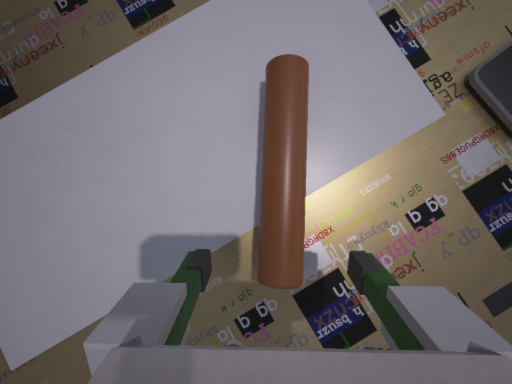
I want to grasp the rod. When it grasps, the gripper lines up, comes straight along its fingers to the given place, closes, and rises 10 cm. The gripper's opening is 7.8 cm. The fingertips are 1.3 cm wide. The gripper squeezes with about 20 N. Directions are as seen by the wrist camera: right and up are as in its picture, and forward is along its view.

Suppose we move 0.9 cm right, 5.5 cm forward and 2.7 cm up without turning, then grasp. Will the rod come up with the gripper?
Yes
